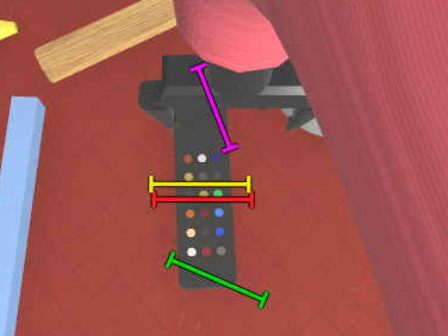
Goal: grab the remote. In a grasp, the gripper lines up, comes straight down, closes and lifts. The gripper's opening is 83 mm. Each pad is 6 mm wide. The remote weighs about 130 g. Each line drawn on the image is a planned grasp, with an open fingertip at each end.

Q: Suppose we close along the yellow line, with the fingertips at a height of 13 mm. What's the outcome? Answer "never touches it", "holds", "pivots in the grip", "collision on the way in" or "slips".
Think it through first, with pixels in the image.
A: Open fingertips: (151, 184) and (248, 184)
Way in: clear.
The fingers overlap it by 6 mm from their tips.
Width at the pads: 47 mm
Once gripped, the pads press on it head-on.
Weight: about 130 g
Center of mass: (203, 183), 1 mm horizontally from the middle of where it's gripped
The pads can hold that.
Answer: holds
